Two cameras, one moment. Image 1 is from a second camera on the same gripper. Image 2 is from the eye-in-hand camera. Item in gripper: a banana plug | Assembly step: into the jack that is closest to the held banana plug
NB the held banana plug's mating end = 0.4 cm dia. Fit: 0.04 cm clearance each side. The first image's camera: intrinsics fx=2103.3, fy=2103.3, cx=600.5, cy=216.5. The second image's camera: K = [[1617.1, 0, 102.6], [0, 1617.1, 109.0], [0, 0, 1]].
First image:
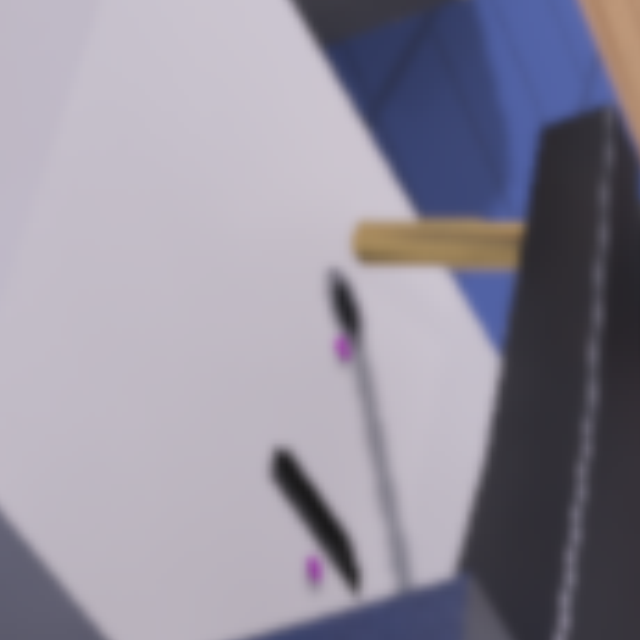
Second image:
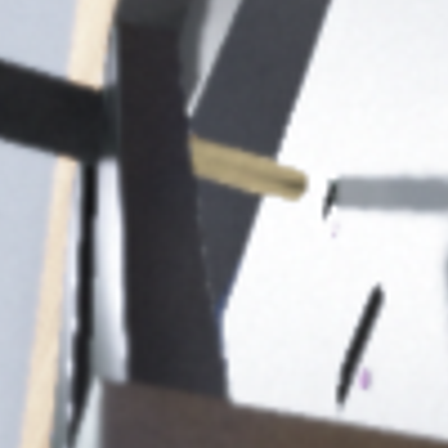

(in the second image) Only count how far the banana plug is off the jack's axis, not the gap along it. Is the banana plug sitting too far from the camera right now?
Yes

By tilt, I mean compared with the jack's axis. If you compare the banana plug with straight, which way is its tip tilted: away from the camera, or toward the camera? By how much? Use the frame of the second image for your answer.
Away from the camera, 19 degrees

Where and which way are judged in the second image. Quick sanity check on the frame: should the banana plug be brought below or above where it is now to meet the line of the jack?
Below

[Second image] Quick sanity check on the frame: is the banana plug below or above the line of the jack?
Above

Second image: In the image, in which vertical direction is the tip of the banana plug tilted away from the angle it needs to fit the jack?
Down
